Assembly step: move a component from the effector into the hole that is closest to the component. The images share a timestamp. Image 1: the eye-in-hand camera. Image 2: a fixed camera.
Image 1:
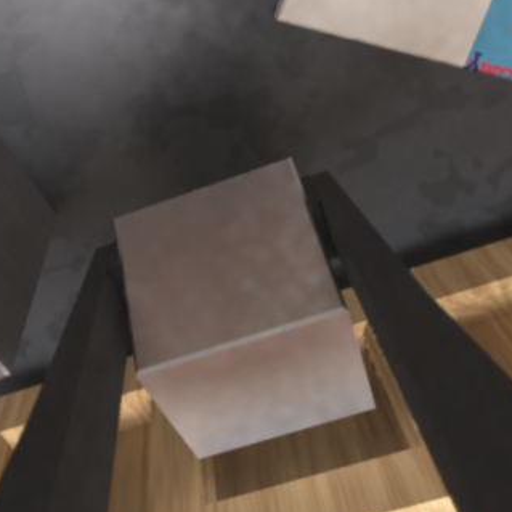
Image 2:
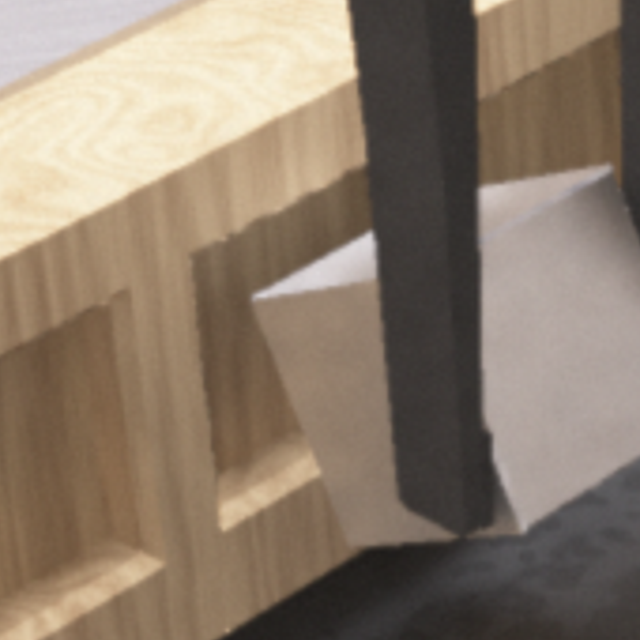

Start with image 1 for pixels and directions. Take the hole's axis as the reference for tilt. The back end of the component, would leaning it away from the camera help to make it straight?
Yes

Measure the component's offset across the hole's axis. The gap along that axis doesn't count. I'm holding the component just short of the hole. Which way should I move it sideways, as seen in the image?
Right.

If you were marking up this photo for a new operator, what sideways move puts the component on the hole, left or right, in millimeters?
Right, 2.0 mm

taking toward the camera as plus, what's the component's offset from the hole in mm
-3.1 mm

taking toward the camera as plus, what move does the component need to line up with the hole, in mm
+3.1 mm
